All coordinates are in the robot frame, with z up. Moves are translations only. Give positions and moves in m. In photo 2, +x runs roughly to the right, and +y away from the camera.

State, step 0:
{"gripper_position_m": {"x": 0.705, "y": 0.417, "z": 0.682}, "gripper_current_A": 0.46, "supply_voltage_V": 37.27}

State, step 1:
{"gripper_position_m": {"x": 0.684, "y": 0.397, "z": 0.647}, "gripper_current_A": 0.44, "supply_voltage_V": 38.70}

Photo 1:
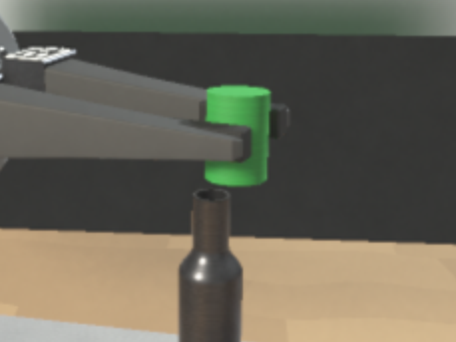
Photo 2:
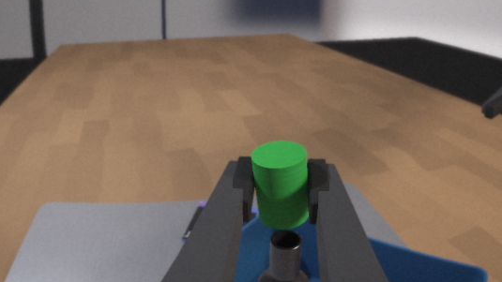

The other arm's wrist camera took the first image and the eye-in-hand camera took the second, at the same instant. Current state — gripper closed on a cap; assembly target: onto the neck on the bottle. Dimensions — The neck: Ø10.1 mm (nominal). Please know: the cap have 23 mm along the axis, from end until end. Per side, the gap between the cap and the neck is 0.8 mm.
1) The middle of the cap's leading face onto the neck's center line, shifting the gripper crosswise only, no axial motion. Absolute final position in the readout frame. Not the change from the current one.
{"x": 0.685, "y": 0.391, "z": 0.647}

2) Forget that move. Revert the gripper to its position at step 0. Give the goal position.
{"x": 0.705, "y": 0.417, "z": 0.682}
